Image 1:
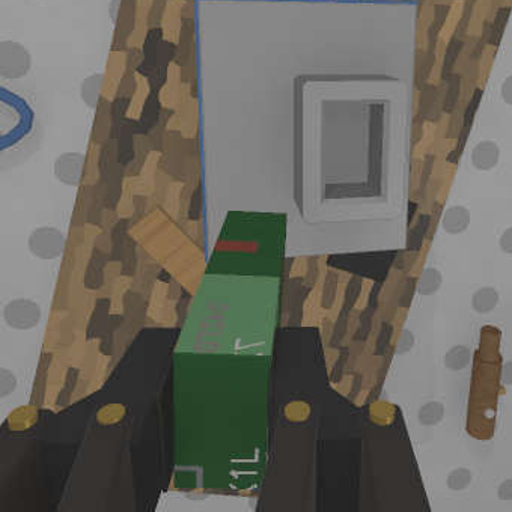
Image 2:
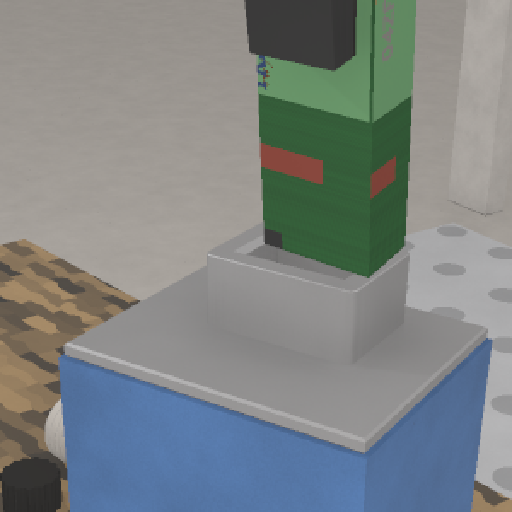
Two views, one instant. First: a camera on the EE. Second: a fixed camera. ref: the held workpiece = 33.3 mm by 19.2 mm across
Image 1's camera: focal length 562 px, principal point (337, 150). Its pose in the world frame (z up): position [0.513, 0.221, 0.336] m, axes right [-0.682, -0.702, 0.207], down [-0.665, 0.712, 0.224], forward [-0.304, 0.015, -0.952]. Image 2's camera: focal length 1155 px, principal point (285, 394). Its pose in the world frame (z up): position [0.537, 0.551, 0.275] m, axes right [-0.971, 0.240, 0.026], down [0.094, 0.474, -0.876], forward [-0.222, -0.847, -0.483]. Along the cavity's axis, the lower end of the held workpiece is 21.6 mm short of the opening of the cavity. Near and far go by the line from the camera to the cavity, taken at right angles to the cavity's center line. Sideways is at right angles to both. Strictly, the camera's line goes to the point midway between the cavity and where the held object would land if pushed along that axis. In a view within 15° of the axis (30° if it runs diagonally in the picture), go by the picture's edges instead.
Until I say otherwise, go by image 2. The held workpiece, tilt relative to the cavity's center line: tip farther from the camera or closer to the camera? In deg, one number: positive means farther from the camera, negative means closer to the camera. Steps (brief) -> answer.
If it were straight, the held workpiece would be seen about 69° from end-on
It's seen about 59° from end-on
Its rear end leans 69 - 59 = 10° closer to the camera, so its tip points farther from the camera
=> 10
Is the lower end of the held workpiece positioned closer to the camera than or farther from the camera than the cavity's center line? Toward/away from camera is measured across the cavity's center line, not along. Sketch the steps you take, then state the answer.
Image 2: tip at (334, 245), cavity at (309, 252)
Image 1: tip at (256, 257), cavity at (355, 153)
Let g be the gap along the axis, d the offset away from image 2's camera, and s the offset to the right in image 2
s ≈ 7.3 mm
In image 2 it looks 2.1 mm out along the axis: 0.93 g + 0.37 d = 2.1
In image 1 it looks 48.5 mm across the axis (down is positive): -0.96 d + 0.29 s = 48.5
Solving: g = 21.5 mm, d = -48.3 mm
=> closer
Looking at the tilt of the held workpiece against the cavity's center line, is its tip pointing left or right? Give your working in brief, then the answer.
Tip at (334, 245)
30 mm back along its center line: (334, 144)
If it were straight, that would be at (339, 137)
The difference has a component of 4.9 px left
At about 3.88 px/mm, that's 4.9 / 3.88 = 1.3 mm
Its rear end leans asin(1.3 / 30) = 2° that way, so its tip points right
=> right
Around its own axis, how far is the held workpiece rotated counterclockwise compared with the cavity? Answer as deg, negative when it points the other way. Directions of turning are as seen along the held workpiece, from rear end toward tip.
-3
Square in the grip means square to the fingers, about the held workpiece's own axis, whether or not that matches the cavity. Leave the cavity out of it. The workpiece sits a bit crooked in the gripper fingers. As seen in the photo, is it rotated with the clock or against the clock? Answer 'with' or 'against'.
with
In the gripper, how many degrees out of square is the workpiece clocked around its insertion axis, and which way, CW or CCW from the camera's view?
3° CW
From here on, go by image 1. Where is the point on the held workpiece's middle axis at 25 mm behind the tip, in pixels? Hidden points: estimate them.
(247, 296)
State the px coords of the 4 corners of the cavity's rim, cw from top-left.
(326, 105), (385, 104), (382, 197), (325, 200)
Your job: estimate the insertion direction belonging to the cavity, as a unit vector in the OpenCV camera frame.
[-0.21, -0.22, 0.95]
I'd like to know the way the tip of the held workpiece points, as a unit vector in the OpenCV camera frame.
[-0.04, -0.27, 0.96]
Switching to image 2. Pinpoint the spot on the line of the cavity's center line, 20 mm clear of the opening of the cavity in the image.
(311, 191)
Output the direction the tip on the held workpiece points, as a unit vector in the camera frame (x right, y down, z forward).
[0.02, 0.79, 0.62]
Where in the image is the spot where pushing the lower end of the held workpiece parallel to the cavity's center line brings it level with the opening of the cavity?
(330, 317)
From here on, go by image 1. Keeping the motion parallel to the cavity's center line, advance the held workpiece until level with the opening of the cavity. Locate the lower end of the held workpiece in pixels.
(252, 234)
